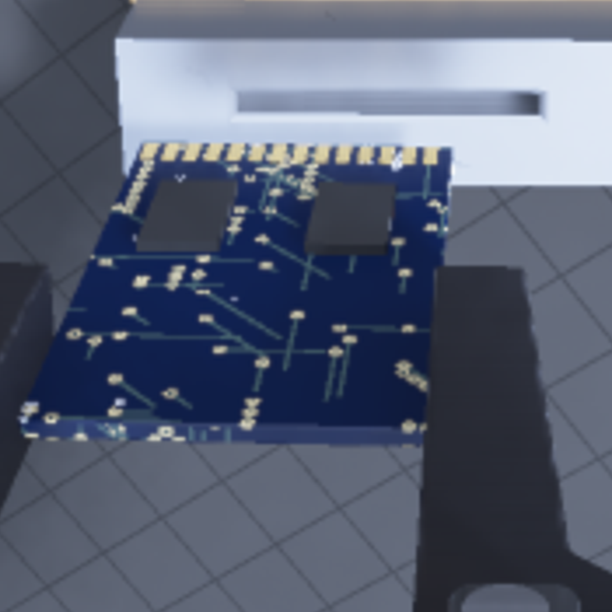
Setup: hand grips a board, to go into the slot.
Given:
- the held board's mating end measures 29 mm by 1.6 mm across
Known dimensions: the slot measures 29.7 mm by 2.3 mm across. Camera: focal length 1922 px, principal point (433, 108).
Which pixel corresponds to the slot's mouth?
(387, 106)

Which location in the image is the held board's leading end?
(297, 151)

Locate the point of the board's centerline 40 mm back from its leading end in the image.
(234, 383)

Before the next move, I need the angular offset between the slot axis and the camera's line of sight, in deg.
23°

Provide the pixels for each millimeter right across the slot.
10.3

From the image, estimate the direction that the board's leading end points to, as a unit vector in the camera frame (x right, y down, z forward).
[0.05, -0.41, 0.91]

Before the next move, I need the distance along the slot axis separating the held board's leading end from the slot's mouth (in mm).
9.3 mm

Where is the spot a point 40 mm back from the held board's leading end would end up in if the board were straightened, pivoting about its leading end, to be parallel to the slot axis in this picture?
(247, 370)

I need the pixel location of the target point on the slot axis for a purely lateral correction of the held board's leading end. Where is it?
(382, 144)

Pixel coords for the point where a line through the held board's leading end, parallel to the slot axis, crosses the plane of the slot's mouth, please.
(306, 112)

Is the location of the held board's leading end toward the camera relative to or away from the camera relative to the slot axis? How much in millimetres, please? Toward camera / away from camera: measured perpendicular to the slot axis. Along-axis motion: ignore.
Away, 2.2 mm

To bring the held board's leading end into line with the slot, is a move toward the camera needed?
Yes

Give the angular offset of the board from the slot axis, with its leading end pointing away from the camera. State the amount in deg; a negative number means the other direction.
-2

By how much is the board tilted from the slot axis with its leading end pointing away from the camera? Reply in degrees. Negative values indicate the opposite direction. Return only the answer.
-2

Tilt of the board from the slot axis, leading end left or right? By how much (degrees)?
Right, 1°

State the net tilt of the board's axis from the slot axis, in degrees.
2°
